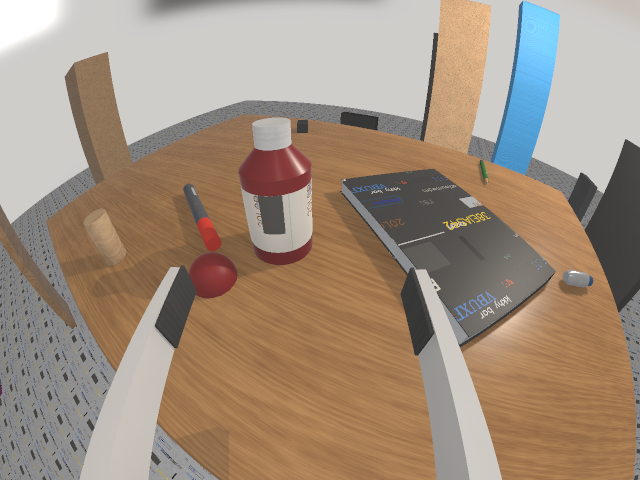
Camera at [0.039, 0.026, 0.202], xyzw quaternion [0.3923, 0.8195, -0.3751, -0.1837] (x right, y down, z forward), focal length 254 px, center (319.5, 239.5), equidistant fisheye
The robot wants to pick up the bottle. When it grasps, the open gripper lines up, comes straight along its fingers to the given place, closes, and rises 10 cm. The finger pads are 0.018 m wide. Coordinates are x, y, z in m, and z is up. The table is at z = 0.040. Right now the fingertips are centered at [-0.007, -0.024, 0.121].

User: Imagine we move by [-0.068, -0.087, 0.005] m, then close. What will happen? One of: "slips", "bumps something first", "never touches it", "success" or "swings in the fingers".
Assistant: success

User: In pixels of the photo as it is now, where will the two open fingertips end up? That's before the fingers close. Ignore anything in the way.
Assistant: [213, 166] and [335, 163]
